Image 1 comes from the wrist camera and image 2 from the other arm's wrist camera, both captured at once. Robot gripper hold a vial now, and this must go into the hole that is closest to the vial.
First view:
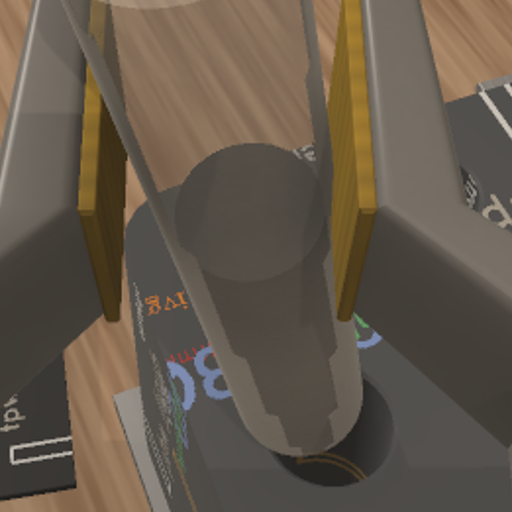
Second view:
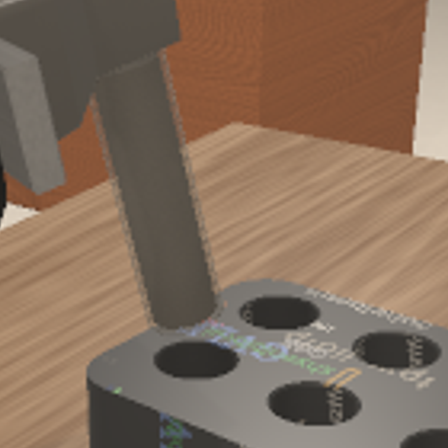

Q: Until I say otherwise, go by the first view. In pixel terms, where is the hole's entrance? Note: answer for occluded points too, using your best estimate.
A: (330, 423)

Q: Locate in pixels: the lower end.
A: (299, 394)

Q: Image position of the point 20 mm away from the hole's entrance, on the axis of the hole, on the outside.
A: (339, 350)

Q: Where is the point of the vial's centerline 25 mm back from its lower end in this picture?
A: (282, 330)

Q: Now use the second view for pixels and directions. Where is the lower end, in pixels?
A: (186, 318)

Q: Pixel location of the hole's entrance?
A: (195, 359)

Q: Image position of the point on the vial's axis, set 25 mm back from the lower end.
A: (160, 214)

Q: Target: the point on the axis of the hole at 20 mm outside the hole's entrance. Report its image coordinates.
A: (197, 276)

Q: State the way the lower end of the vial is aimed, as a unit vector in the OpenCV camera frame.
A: [0.29, 0.84, 0.45]

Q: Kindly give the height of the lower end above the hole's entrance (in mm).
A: 8

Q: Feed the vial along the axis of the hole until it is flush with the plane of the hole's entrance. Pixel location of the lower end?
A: (186, 351)

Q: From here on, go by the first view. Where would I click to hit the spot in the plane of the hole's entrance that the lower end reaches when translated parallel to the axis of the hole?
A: (297, 422)

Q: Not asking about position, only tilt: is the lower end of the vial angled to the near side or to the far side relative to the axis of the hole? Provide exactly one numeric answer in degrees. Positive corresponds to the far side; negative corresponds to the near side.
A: 12

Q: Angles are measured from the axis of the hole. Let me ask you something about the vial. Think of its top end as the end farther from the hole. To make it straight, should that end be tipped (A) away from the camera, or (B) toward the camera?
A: A

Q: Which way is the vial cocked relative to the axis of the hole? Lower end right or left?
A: Right

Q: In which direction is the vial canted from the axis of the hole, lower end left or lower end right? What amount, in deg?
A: 6° right

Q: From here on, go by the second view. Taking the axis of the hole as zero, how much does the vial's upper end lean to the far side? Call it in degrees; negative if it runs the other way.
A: 1

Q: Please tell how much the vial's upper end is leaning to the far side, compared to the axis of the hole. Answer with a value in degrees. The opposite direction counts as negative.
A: 1
